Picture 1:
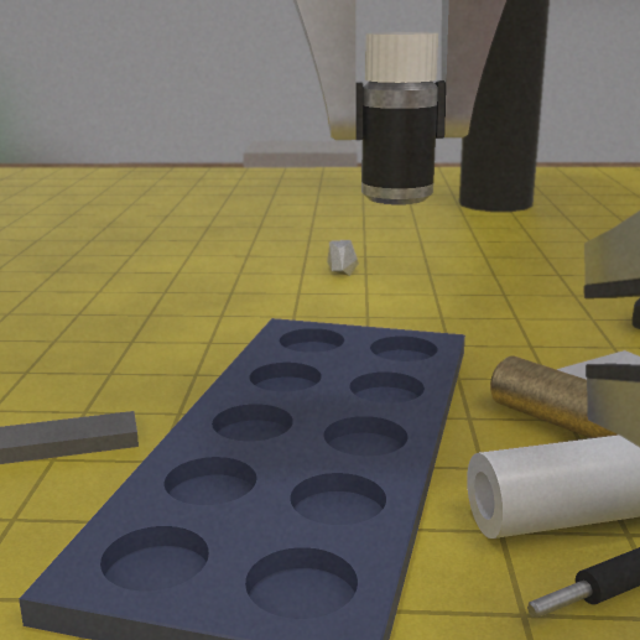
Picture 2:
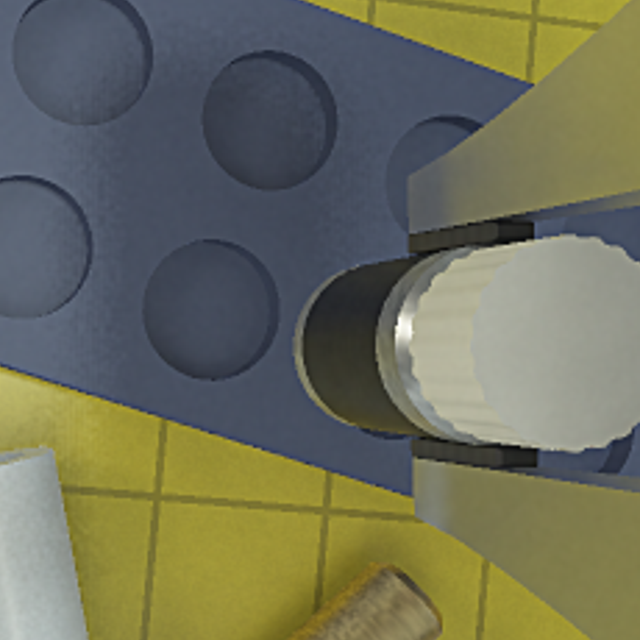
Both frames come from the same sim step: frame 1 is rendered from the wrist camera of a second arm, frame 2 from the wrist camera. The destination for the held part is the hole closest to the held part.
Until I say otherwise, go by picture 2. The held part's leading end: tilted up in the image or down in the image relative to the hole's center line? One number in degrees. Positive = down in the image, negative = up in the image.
0

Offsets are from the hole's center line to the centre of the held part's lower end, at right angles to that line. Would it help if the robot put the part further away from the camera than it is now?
Yes

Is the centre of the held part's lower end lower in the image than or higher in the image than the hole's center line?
Lower

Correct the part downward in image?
No

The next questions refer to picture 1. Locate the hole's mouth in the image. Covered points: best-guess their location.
[365, 435]

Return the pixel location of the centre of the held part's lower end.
[397, 198]

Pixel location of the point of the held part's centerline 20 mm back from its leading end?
[399, 127]

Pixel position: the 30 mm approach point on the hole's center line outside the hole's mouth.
[367, 349]

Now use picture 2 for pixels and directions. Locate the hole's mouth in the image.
[211, 309]

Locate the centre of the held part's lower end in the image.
[365, 346]

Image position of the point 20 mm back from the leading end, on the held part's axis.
[440, 345]

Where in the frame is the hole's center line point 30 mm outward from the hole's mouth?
[262, 303]

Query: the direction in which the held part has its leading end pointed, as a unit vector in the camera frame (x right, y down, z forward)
[-0.12, 0.00, 0.99]

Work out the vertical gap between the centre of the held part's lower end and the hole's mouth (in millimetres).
78

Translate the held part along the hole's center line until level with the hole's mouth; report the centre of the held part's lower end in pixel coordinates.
[198, 349]

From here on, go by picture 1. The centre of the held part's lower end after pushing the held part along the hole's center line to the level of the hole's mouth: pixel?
[390, 438]
